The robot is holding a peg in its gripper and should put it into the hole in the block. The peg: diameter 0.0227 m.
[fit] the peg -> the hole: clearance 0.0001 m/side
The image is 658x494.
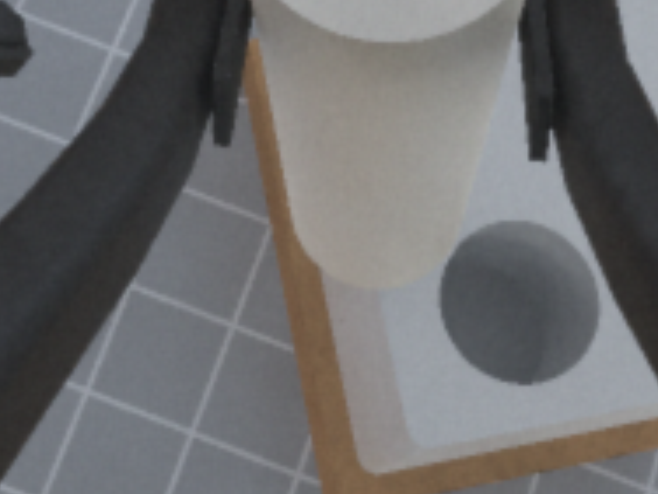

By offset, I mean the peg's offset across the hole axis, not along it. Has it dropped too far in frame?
No
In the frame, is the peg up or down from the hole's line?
It's up from the line in the frame.
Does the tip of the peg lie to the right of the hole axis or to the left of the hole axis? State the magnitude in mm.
left, 22.7 mm
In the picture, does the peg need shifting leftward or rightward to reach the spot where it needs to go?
It needs shifting rightward.
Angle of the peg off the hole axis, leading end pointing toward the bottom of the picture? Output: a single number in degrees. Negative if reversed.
0
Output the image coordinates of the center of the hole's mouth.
[519, 301]
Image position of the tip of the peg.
[377, 202]
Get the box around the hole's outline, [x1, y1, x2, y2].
[439, 220, 599, 384]
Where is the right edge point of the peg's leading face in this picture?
[463, 201]
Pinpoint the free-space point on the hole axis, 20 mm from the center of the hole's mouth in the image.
[554, 275]
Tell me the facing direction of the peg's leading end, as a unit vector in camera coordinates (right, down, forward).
[0.03, 0.36, 0.93]
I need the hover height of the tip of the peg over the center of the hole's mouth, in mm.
17.9 mm
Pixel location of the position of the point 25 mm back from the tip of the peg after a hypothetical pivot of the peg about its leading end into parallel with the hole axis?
[407, 155]
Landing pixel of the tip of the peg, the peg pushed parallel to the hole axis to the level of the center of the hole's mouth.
[358, 230]
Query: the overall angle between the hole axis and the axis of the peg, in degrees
8°
